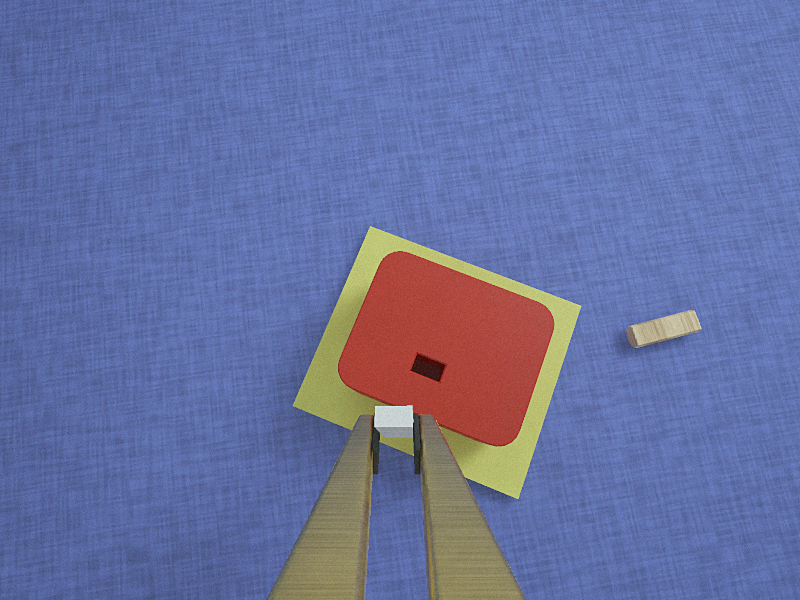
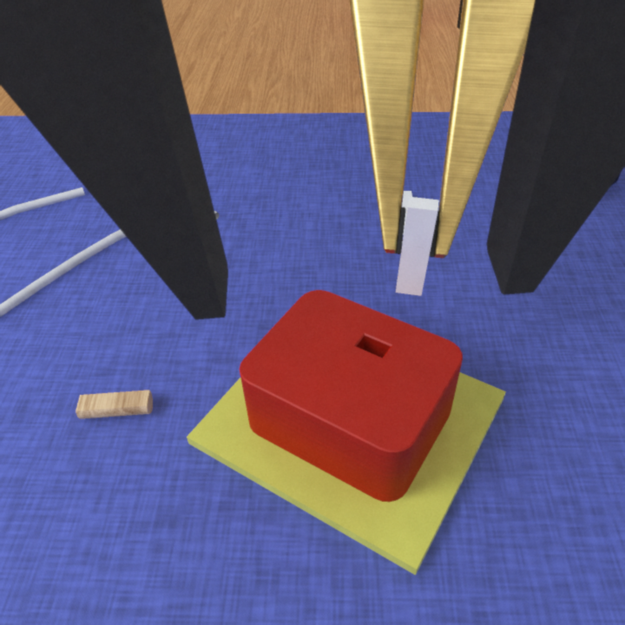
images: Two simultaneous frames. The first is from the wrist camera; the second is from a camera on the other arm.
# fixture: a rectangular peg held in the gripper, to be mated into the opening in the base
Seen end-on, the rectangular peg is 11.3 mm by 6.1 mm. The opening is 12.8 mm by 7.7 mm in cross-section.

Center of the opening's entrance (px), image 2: (373, 345)
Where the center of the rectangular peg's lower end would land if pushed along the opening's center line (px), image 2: (406, 308)
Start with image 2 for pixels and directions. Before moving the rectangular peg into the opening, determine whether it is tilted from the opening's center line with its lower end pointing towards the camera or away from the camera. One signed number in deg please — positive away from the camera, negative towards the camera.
5.9
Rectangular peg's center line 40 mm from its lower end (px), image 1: (394, 419)
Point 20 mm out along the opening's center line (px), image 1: (431, 363)
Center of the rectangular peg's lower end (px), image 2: (409, 288)
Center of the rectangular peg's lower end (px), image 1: (398, 429)
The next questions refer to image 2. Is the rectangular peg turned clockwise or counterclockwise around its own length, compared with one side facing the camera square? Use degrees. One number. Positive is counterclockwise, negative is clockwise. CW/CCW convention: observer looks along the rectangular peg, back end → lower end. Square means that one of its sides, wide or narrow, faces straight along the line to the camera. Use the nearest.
2.2
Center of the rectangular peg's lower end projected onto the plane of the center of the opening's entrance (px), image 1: (398, 428)
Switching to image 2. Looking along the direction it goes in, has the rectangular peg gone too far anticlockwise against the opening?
Yes
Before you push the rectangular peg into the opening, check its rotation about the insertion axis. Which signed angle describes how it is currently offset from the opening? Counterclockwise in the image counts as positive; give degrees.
+21.7°
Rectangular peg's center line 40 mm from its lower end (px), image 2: (420, 220)
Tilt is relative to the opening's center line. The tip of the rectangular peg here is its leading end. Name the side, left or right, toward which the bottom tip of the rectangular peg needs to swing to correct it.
right
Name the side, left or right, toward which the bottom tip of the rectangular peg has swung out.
left
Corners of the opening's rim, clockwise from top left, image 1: (417, 353), (445, 364), (439, 382), (410, 370)
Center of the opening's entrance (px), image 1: (428, 367)
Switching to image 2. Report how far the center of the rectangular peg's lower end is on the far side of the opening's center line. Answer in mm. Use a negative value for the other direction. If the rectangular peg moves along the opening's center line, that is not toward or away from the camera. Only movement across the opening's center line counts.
24.3
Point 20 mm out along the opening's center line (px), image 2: (375, 312)
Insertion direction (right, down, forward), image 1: [0.00, 0.22, 0.97]
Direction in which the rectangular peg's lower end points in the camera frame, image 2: [0.00, 0.63, 0.78]
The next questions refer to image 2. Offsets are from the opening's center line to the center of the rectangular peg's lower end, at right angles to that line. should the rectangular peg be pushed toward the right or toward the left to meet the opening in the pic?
toward the left
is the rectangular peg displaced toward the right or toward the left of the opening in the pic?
toward the right
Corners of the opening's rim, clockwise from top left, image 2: (364, 334), (390, 345), (382, 357), (356, 345)
